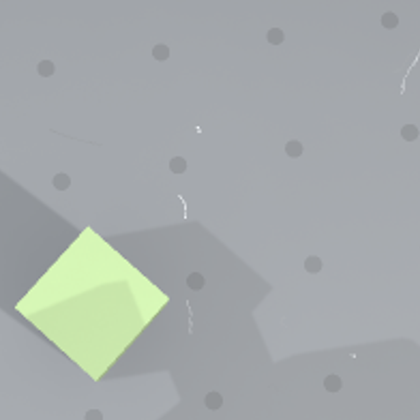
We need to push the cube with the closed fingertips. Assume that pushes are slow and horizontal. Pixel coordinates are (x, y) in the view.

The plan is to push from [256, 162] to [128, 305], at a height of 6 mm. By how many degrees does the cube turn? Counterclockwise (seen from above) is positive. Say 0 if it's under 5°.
-26
